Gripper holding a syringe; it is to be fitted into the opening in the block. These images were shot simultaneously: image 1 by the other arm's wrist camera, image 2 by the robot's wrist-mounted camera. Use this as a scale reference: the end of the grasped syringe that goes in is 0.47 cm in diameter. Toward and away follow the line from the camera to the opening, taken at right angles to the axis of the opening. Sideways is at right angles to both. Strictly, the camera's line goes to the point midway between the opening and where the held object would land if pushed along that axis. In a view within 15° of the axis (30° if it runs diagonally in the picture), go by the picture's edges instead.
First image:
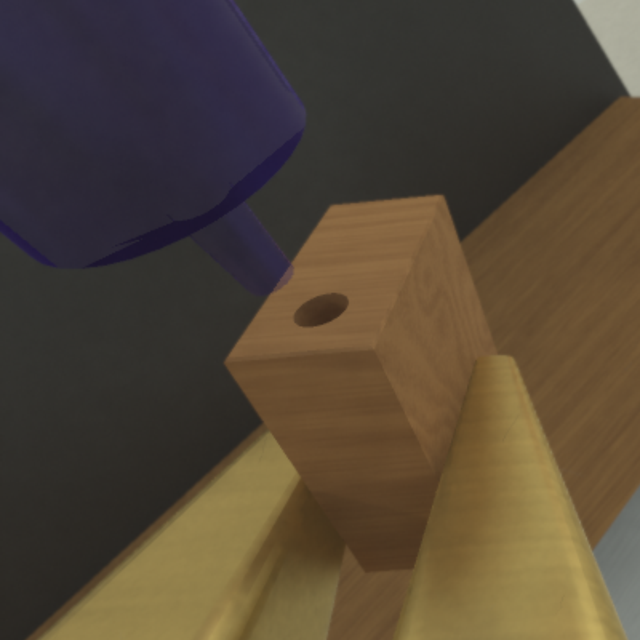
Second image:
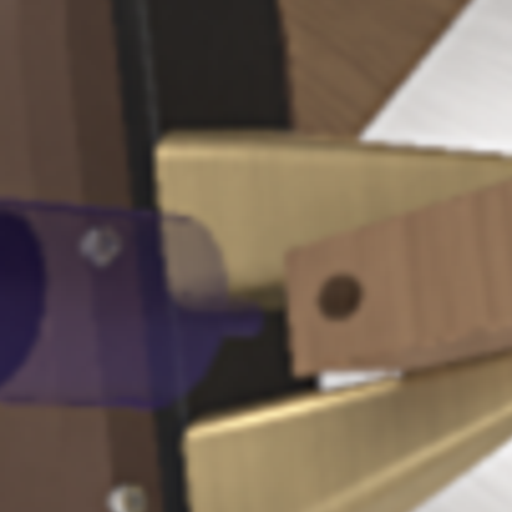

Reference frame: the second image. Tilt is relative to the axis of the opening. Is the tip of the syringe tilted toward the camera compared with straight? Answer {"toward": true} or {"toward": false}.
{"toward": true}
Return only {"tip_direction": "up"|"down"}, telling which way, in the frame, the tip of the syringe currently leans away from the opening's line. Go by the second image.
{"tip_direction": "down"}
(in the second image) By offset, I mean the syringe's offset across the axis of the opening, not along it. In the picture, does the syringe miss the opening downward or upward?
It misses downward in the picture.
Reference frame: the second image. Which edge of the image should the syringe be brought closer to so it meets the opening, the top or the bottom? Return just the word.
top
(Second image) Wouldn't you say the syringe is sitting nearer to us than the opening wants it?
No
